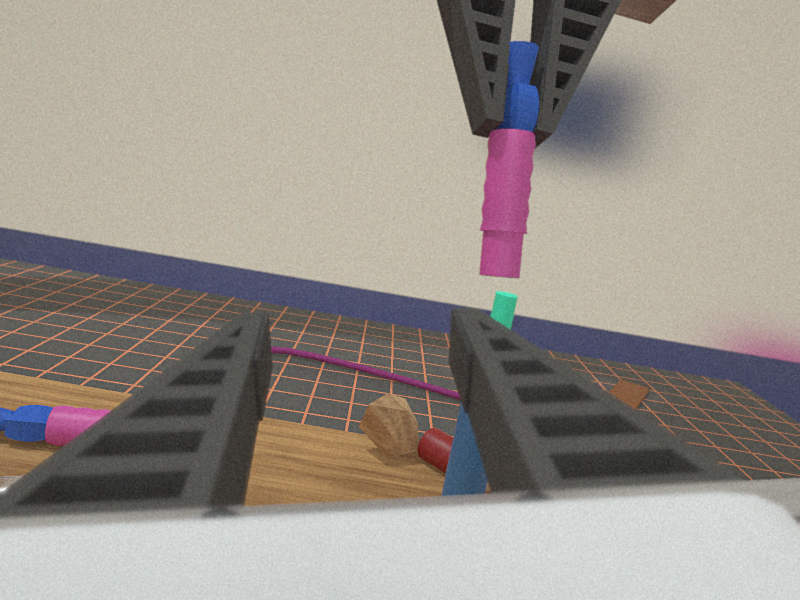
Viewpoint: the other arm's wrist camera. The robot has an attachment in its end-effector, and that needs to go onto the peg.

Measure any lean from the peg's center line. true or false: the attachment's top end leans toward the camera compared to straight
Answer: false
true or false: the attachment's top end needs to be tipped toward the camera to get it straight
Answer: true
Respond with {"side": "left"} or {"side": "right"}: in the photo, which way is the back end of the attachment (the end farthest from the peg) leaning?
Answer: {"side": "left"}
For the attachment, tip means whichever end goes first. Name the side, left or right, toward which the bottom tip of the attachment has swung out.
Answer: right
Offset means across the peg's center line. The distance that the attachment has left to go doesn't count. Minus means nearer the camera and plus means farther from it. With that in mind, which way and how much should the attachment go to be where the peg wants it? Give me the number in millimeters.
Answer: -13.7 mm
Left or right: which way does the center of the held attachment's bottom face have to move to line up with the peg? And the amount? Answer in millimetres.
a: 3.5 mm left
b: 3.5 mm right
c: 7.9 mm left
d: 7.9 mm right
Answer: b
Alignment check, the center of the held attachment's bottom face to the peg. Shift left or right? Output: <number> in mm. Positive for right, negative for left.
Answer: 3.5
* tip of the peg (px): [506, 294]
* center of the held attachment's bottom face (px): [499, 276]
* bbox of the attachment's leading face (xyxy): [479, 274, 519, 278]
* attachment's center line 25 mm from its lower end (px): [506, 200]
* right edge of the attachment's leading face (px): [519, 278]
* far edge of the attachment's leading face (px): [499, 276]
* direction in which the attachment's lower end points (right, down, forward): [-0.08, 0.99, 0.06]
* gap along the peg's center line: 2.6 mm
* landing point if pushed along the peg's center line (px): [497, 284]
